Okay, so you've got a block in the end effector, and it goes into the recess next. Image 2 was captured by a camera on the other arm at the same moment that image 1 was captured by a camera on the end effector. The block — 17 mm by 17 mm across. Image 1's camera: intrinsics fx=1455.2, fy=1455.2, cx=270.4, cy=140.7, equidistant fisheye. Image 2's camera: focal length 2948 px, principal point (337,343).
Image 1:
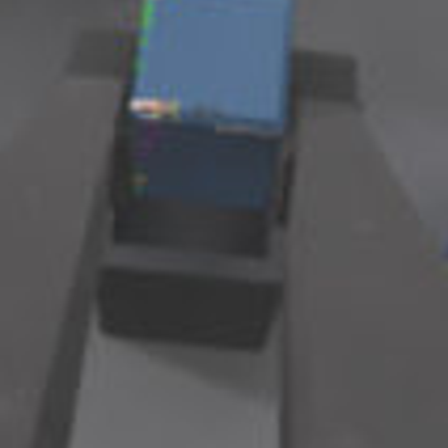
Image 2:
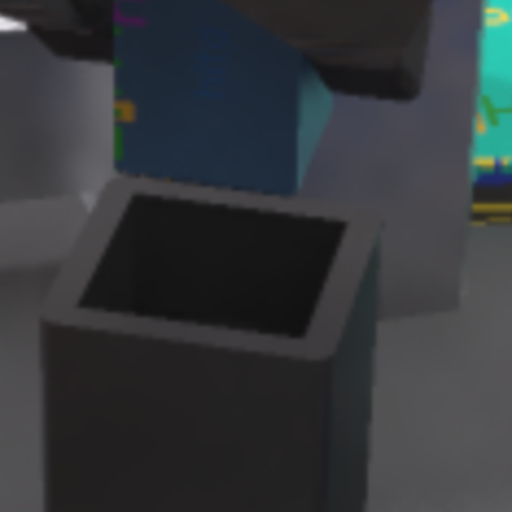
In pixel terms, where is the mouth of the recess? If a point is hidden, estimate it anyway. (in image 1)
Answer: (197,176)
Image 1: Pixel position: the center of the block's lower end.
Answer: (205,142)
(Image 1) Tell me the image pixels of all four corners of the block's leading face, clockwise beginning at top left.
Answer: (154,83), (267,95), (258,203), (141,191)
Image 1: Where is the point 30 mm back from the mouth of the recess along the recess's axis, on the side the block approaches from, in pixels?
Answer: (205,93)
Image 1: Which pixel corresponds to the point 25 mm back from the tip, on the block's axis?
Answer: (213,65)
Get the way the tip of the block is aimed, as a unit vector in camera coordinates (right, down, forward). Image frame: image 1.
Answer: [-0.08, 0.35, 0.93]
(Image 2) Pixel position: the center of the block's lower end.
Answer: (225,147)
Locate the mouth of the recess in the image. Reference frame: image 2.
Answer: (216,263)
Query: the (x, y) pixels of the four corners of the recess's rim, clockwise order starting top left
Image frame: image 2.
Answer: (134,192), (349,221), (304,339), (75,307)
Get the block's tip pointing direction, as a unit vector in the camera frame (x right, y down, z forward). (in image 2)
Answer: [-0.04, 0.83, 0.55]
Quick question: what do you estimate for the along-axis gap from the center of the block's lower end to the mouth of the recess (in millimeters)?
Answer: 12.9 mm
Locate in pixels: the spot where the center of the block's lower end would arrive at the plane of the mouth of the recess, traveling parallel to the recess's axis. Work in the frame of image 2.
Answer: (222,262)
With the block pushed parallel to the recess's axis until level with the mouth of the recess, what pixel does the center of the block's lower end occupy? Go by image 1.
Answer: (202,175)
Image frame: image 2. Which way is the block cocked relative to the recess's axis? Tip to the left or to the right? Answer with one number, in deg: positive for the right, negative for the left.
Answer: 0
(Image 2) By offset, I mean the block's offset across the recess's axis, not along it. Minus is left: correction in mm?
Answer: -0.7 mm
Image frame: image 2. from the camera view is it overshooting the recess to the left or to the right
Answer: to the right
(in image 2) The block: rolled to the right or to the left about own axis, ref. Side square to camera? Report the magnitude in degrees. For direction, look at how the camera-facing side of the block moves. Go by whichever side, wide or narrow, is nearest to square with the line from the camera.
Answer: left, 12°
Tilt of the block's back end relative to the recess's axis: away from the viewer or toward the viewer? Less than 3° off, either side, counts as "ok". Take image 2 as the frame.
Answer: ok
